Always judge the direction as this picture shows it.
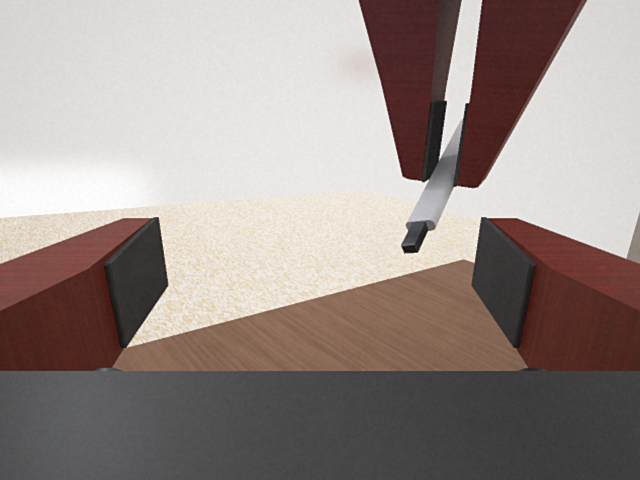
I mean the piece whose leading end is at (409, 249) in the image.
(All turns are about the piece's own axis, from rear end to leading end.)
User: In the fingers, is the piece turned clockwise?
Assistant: No

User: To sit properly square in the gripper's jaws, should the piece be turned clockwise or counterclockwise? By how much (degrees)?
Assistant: Clockwise, 19 degrees
